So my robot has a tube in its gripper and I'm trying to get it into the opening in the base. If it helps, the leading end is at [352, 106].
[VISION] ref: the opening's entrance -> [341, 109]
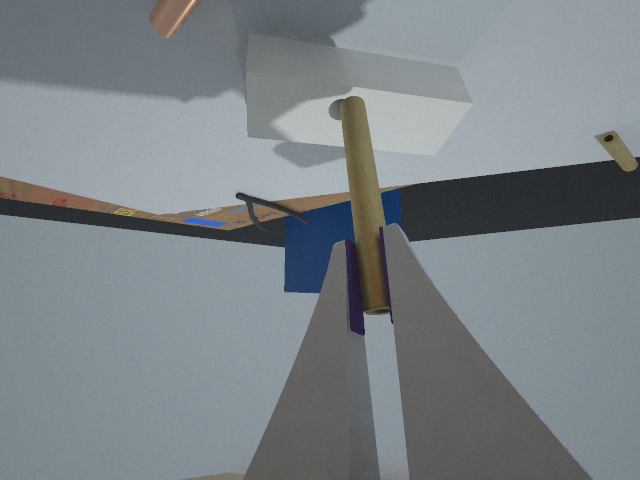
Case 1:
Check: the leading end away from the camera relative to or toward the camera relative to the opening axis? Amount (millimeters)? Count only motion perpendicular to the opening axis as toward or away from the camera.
Toward, 10 mm
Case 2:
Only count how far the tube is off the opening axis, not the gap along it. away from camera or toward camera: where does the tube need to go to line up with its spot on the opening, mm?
away from camera, 10 mm
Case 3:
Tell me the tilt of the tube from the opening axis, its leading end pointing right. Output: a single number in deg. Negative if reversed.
1
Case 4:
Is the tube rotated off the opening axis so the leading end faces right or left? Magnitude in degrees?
Right, 1°
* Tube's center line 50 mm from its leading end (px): [372, 247]
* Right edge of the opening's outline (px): [353, 107]
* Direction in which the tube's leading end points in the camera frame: [-0.05, -0.89, 0.45]
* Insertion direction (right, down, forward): [-0.06, -0.89, 0.46]
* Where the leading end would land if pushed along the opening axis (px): [348, 83]
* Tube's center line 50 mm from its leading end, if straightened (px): [375, 246]
